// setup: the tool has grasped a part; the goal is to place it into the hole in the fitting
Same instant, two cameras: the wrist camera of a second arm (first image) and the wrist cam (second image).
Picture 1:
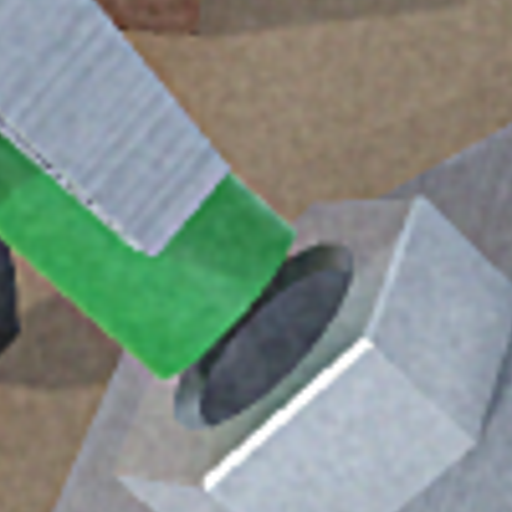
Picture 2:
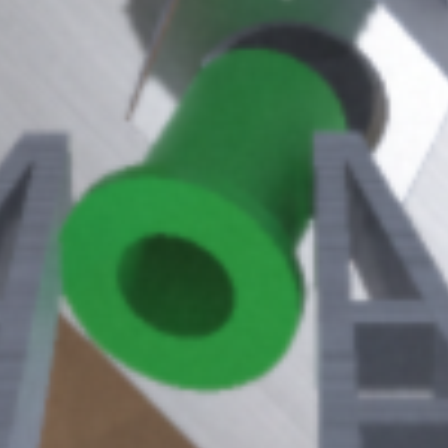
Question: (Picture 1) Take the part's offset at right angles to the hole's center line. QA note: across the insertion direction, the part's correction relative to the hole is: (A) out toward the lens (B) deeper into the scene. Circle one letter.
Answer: A
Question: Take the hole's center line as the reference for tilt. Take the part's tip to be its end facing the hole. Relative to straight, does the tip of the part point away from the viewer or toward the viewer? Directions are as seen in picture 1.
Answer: toward
